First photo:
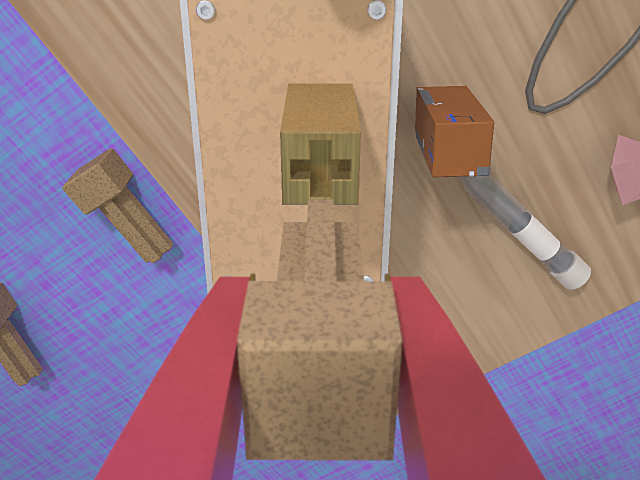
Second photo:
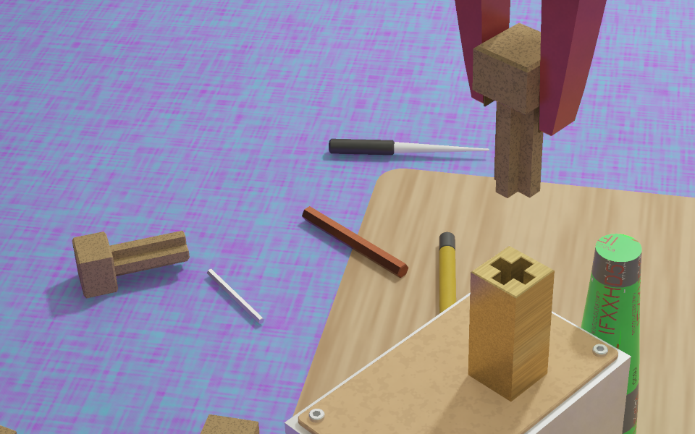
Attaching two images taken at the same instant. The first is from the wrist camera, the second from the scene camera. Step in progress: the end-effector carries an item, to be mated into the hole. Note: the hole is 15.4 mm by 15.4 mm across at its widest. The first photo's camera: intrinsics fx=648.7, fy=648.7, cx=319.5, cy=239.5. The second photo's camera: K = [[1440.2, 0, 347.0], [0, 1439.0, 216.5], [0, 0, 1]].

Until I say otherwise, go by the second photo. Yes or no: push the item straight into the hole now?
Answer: Yes. It's lined up and straight, so slide it straight in.

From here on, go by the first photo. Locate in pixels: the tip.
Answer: (320, 231)

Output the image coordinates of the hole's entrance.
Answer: (320, 169)

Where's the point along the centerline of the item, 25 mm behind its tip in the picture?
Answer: (320, 297)

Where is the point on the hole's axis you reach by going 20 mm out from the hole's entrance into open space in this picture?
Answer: (320, 202)

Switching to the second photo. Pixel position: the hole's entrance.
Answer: (512, 270)

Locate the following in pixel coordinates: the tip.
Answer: (516, 186)

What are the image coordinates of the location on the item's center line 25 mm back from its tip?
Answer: (519, 121)

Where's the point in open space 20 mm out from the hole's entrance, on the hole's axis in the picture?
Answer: (514, 223)

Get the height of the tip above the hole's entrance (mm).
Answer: 34.8 mm

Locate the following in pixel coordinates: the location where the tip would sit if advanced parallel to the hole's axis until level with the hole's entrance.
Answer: (512, 270)

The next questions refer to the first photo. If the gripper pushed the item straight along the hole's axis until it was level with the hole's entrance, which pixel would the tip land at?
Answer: (320, 169)
